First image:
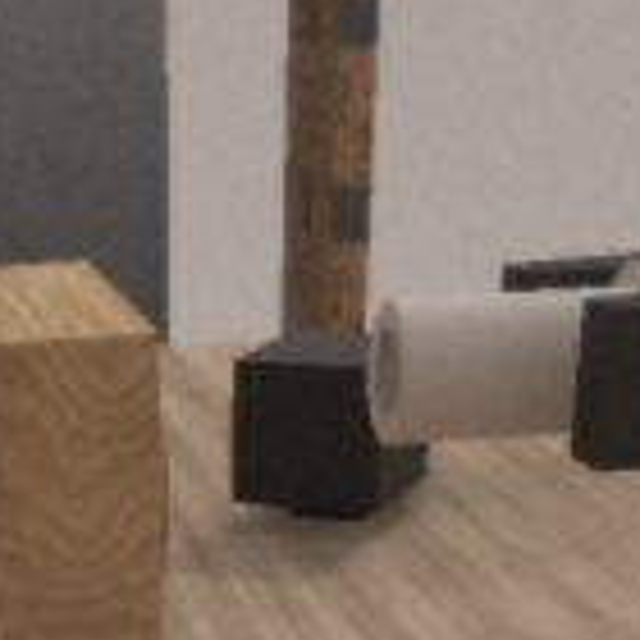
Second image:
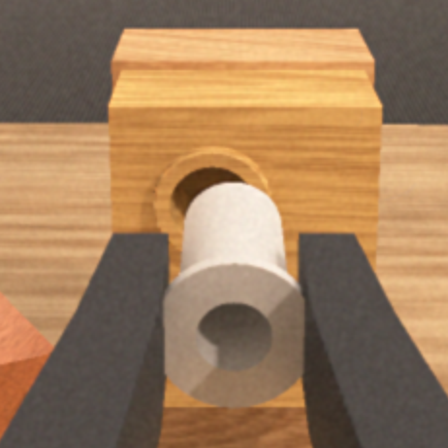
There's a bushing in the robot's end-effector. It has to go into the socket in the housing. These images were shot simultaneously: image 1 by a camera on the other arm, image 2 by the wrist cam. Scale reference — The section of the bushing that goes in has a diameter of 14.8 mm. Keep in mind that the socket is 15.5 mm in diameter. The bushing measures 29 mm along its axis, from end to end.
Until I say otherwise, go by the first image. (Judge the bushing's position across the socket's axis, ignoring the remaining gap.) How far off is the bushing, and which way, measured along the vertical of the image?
9 mm toward the top

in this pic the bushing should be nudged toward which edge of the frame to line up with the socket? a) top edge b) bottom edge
b

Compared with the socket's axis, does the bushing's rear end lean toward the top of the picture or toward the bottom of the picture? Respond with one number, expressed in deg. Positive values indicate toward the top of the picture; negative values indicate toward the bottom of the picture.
-1
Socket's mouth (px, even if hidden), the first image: [152, 480]
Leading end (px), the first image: [387, 373]
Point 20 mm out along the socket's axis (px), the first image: [335, 467]
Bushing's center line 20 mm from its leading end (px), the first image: [567, 363]
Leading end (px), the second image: [232, 227]
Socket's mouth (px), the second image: [212, 207]
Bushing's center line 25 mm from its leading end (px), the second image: [233, 318]
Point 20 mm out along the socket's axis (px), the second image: [210, 260]
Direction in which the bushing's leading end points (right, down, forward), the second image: [0.00, -0.25, 0.97]
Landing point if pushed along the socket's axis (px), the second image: [231, 161]
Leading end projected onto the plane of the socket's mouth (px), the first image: [146, 389]
